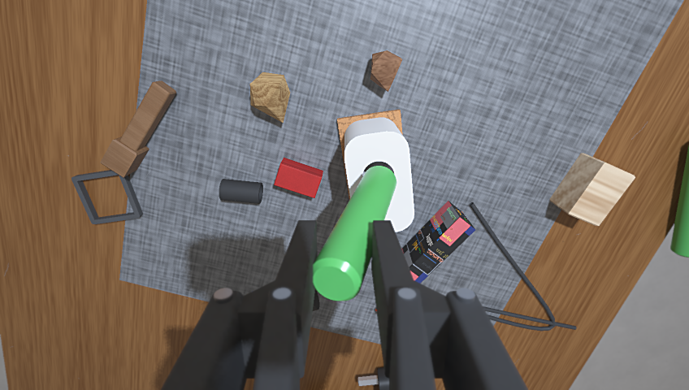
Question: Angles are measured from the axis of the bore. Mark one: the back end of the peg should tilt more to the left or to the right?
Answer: right
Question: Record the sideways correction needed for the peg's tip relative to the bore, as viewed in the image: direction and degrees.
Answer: Left, 16°
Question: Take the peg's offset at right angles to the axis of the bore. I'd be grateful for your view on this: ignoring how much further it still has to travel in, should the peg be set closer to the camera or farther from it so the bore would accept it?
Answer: farther
